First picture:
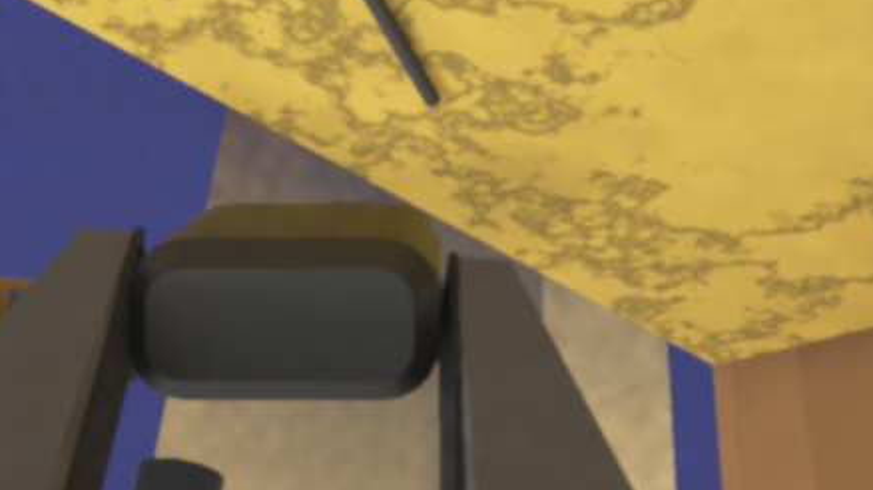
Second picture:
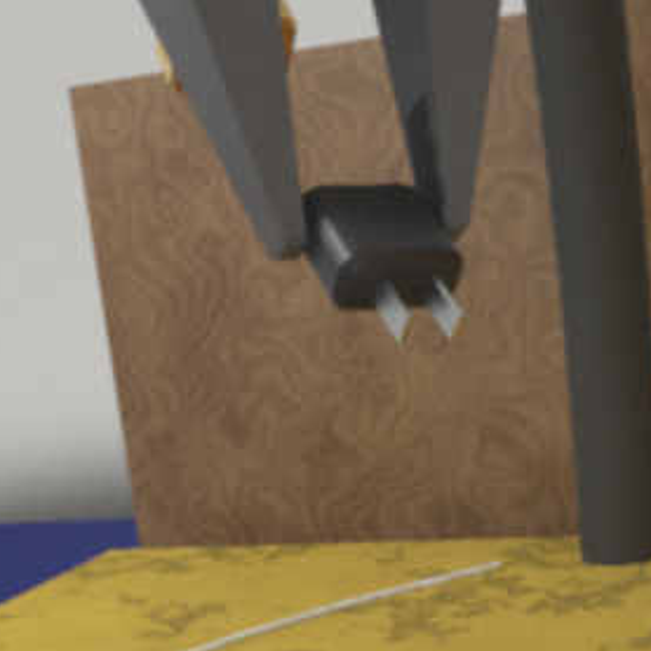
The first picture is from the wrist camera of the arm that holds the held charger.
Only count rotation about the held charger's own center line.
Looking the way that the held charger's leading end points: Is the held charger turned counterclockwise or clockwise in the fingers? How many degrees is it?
6° counterclockwise
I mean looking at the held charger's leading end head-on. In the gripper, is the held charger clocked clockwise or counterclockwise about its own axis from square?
Clockwise
